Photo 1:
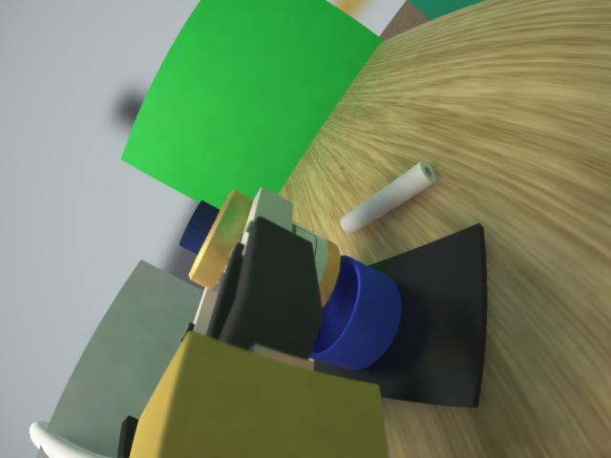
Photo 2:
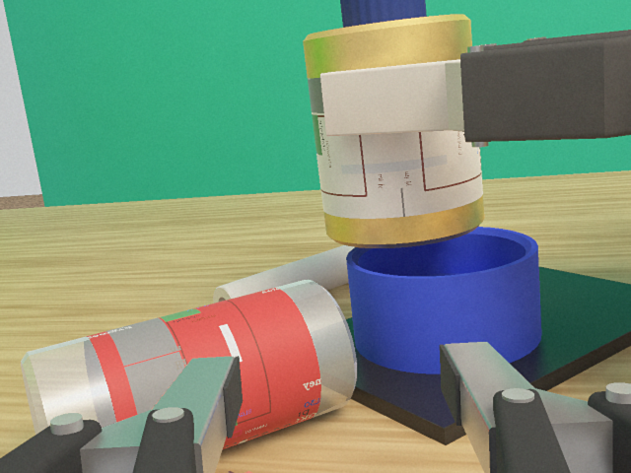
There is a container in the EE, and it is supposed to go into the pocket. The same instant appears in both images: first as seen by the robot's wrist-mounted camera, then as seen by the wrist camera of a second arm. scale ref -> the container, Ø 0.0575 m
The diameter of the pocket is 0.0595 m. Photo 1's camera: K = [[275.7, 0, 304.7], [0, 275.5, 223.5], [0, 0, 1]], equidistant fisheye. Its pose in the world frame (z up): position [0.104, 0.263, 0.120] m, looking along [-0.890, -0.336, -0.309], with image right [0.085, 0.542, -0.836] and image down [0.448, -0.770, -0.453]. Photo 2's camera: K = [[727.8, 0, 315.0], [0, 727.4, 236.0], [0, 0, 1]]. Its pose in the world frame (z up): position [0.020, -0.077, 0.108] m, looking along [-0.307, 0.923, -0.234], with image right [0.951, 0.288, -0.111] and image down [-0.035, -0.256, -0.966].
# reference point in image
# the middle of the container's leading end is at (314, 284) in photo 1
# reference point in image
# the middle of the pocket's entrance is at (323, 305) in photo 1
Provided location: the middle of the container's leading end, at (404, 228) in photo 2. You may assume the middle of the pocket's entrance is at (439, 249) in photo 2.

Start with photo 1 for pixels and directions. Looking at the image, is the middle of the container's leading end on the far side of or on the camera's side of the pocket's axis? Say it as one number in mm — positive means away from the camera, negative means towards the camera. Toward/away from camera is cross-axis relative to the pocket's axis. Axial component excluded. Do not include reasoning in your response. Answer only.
8.7
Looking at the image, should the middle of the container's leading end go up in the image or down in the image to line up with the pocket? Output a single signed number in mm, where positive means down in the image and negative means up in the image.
9.9
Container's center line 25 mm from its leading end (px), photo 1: (280, 268)
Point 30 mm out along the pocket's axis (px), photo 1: (280, 287)
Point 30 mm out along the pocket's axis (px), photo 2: (433, 166)
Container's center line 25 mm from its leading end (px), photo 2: (398, 161)
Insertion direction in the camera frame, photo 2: [0.11, 0.97, 0.23]
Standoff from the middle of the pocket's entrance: 7.3 mm
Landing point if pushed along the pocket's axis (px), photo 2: (406, 247)
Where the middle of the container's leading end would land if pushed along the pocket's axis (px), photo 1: (323, 288)
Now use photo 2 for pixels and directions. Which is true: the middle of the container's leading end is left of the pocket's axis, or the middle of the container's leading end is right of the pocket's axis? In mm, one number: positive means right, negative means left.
-12.0
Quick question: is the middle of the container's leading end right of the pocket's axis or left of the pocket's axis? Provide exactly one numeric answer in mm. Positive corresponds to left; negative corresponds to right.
12.0
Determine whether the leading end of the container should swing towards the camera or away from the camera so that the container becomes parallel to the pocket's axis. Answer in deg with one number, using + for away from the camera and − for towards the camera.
0
